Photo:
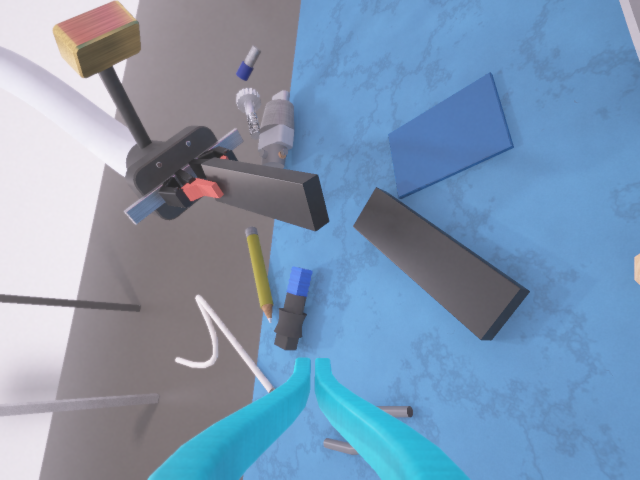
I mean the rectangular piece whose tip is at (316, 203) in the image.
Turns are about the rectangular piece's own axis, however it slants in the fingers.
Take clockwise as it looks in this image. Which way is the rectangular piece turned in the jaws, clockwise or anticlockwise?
clockwise
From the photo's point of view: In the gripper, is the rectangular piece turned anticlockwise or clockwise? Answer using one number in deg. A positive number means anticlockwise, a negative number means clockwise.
-11
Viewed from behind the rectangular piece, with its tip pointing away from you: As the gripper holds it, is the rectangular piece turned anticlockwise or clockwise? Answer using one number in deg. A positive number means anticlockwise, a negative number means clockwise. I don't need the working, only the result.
11
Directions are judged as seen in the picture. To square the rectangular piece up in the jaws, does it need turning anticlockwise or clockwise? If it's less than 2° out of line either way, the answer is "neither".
anticlockwise
